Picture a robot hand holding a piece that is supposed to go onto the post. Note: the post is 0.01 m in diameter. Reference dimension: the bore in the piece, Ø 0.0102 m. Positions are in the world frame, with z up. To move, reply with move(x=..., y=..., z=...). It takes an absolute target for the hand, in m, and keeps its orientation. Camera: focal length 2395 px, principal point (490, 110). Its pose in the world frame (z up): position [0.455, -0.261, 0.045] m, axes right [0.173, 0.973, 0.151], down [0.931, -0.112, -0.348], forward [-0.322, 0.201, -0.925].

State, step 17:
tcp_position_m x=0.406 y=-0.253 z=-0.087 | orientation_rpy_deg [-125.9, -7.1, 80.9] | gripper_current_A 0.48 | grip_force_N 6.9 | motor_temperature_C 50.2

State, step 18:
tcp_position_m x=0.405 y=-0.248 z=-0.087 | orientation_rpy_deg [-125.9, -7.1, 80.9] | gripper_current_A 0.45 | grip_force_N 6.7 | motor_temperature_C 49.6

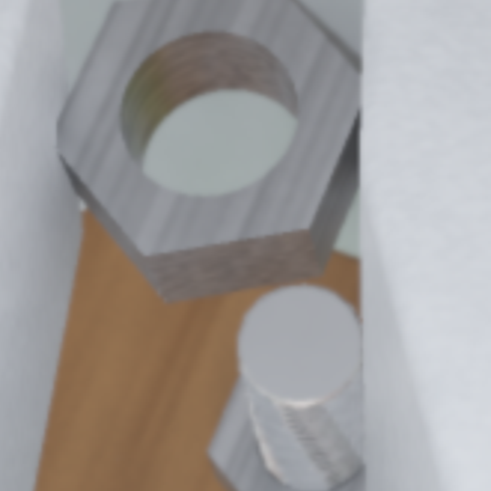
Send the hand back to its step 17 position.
move(x=0.406, y=-0.253, z=-0.087)
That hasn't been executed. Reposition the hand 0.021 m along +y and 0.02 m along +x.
move(x=0.425, y=-0.227, z=-0.087)
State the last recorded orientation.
[-125.9, -7.1, 80.9]
